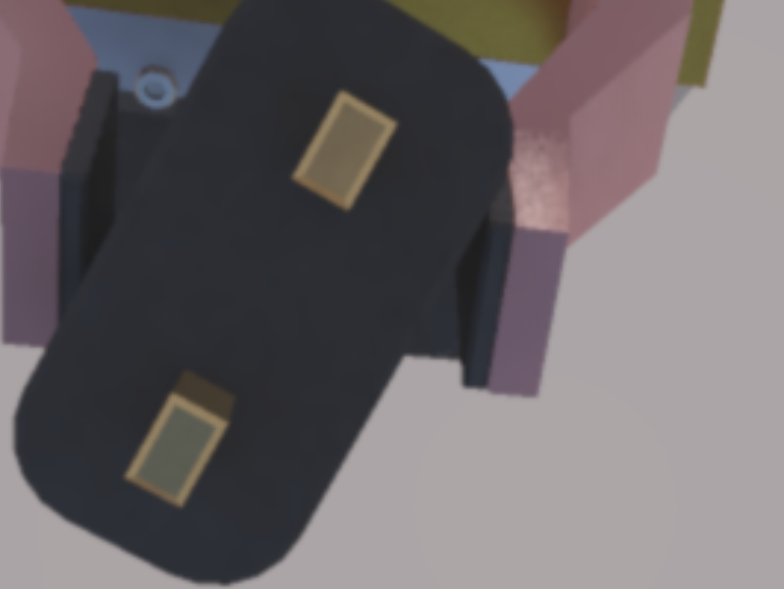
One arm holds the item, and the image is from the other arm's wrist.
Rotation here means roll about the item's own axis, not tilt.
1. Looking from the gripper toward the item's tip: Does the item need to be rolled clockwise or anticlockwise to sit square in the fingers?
clockwise
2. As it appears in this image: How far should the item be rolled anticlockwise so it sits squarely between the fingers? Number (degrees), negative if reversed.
23.7
